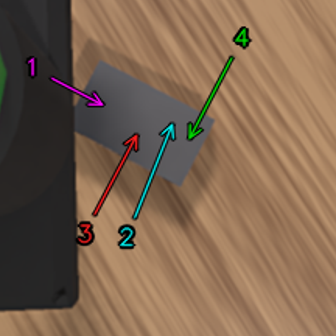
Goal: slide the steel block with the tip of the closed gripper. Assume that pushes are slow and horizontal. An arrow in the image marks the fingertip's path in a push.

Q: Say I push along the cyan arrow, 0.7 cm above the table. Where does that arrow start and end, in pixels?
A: From [134, 217] to [172, 124]

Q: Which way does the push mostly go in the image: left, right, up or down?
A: up

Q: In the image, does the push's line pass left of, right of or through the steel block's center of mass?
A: Right of it

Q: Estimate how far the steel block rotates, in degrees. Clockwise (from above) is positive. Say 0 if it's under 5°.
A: -43
